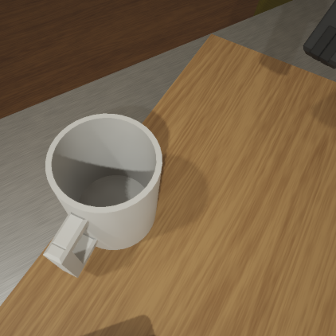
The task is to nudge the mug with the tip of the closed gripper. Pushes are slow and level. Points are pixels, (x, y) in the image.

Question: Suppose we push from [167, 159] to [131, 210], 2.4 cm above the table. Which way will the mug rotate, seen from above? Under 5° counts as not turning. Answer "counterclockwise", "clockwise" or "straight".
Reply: clockwise
